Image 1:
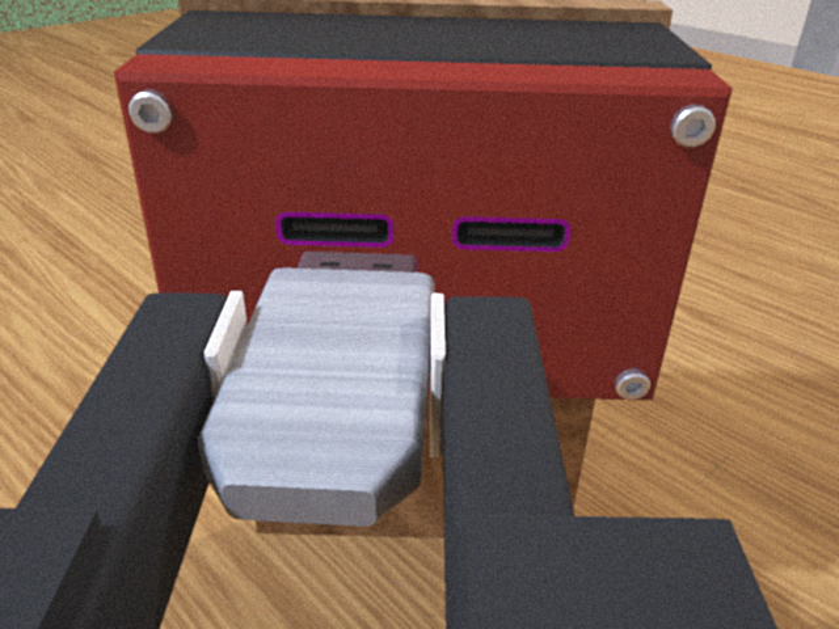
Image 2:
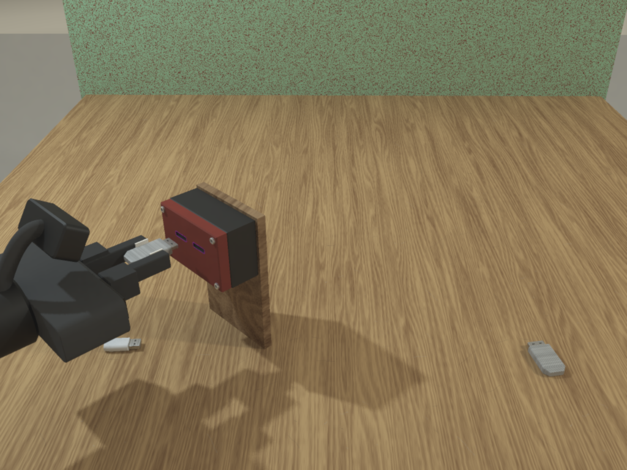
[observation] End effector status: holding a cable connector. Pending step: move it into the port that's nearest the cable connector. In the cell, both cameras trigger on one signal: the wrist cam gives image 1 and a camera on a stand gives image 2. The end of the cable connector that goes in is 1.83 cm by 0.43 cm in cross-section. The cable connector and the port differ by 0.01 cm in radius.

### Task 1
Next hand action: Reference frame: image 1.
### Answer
Tilt the cable connector's rear end 2° right, pivoting on its leading end. Move the cable connector 5.2 mm left and 1.3 mm away from the camera. Then push it straight in.
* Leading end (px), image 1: [360, 264]
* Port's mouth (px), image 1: [334, 229]
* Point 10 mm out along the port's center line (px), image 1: [328, 257]
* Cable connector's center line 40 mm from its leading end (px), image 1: [315, 442]
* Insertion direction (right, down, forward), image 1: [0.01, -0.55, 0.84]
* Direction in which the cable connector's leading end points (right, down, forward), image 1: [0.06, -0.56, 0.83]
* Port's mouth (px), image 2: [181, 236]
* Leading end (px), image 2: [173, 242]
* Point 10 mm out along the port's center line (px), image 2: [172, 240]
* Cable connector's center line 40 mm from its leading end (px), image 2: [136, 257]
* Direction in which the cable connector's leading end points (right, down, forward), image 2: [0.75, -0.35, 0.56]
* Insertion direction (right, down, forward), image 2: [0.72, -0.36, 0.59]
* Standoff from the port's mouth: 12.2 mm
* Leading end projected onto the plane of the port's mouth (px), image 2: [184, 238]
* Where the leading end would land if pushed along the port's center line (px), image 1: [365, 229]
